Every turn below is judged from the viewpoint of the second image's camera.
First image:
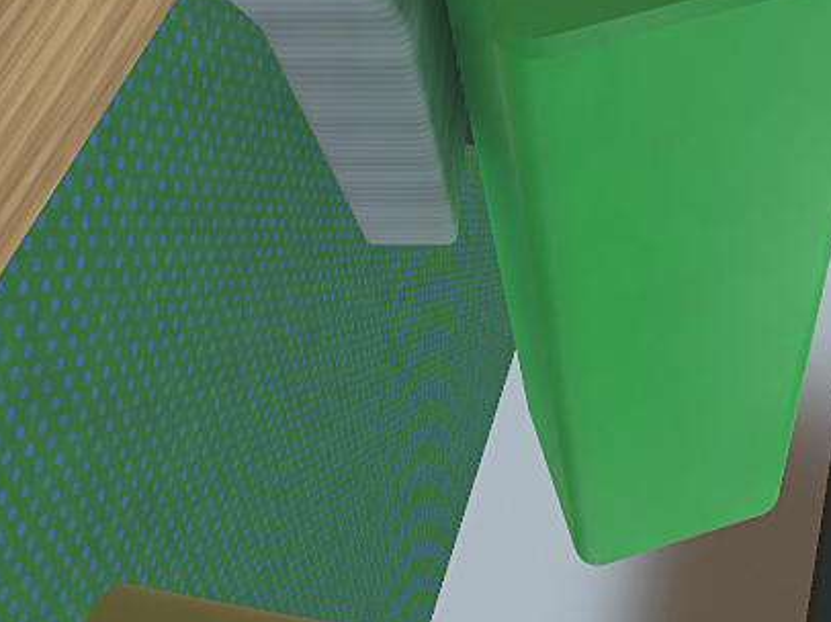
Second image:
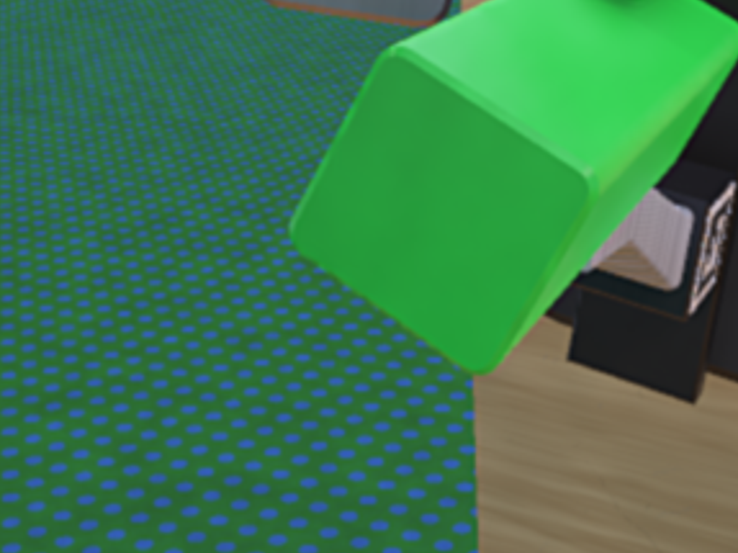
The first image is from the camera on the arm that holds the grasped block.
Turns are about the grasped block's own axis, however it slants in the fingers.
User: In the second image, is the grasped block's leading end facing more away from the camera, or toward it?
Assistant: toward

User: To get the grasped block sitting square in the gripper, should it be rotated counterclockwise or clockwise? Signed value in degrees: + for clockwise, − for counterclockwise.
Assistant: -19
